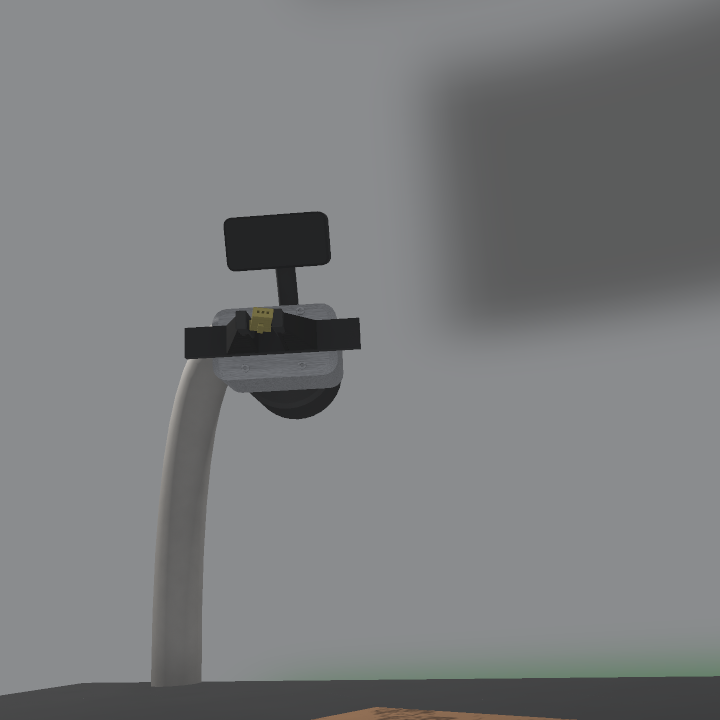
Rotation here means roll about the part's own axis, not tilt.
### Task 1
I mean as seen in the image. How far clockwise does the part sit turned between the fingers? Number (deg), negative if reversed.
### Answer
6
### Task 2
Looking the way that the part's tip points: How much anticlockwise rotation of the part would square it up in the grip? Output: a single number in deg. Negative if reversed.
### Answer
-6
